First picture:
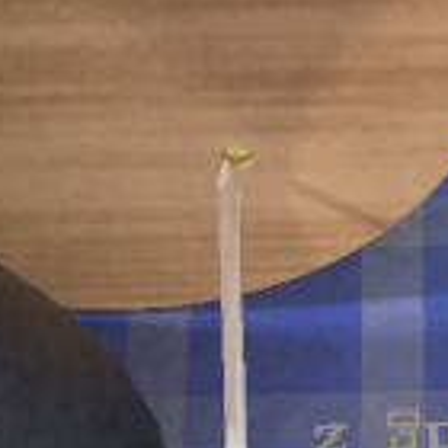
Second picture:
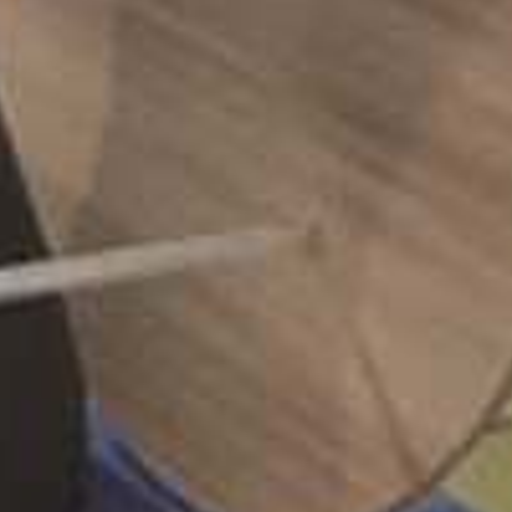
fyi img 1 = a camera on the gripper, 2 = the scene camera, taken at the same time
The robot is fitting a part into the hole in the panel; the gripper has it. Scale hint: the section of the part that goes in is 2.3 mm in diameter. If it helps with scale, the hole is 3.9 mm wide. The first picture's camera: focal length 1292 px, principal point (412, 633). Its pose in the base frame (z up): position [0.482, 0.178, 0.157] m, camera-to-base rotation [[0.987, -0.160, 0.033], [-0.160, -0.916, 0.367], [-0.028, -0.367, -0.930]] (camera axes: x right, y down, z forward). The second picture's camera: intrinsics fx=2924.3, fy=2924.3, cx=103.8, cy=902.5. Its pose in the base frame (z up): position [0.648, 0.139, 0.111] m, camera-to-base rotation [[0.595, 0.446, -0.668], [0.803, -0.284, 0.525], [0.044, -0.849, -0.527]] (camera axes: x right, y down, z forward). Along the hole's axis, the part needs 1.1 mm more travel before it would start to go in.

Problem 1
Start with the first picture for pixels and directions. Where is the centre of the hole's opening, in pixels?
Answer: (237, 157)

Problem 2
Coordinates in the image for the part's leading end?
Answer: (226, 160)

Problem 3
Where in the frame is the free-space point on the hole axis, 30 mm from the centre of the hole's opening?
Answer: (225, 367)

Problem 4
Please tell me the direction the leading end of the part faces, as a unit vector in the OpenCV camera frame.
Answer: [-0.08, -0.92, 0.37]

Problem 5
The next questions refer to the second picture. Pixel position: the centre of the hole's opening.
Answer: (316, 246)

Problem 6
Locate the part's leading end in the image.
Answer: (298, 236)

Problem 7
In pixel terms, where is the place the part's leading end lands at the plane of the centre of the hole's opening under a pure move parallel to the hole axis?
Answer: (310, 234)

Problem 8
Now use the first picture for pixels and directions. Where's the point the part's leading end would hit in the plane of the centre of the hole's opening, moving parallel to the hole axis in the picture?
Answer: (227, 153)

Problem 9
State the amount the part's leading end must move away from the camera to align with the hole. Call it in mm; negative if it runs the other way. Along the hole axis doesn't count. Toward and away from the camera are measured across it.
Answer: 0.5

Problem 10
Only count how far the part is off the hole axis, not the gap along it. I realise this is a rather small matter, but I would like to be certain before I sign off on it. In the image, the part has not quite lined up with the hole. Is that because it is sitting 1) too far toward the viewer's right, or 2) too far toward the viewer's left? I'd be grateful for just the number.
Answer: 2

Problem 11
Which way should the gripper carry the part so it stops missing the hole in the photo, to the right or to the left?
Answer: It should carry it to the right.

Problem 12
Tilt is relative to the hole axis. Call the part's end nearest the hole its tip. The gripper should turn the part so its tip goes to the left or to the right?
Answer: So the tip goes to the right.

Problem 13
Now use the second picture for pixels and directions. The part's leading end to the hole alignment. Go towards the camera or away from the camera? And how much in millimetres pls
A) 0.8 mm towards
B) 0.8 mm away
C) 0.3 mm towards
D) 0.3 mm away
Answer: A

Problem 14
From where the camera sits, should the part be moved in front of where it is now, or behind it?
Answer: in front
